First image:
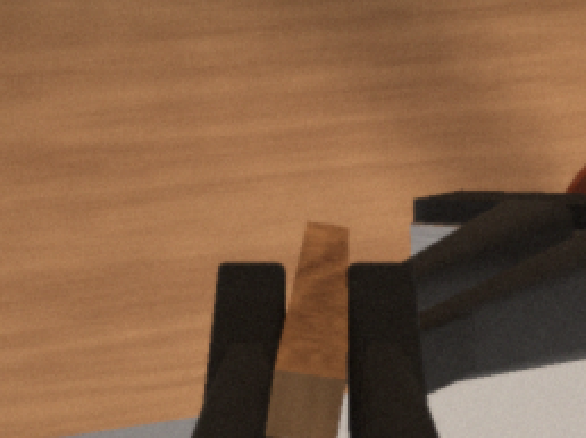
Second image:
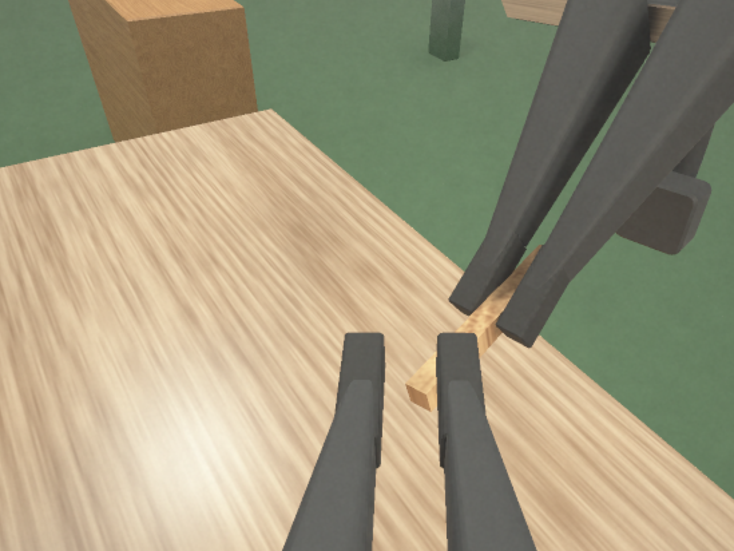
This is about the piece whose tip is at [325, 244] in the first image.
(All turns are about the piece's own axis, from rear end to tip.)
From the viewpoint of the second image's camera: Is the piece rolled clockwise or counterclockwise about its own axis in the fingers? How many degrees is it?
8° counterclockwise
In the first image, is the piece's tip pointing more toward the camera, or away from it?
away
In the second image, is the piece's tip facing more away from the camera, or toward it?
toward
